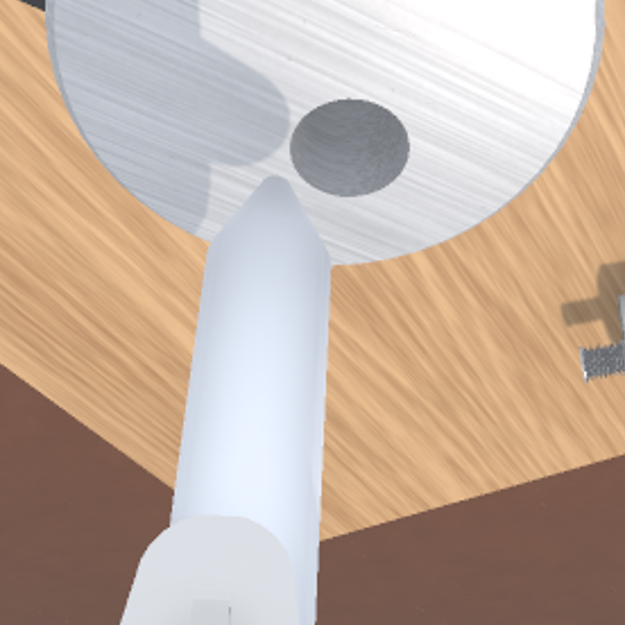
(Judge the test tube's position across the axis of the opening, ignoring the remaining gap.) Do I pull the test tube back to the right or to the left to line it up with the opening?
right
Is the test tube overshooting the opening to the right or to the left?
left
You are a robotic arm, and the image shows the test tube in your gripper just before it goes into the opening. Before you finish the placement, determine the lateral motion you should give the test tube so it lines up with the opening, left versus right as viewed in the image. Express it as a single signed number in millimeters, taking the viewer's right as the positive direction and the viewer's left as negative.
+9 mm
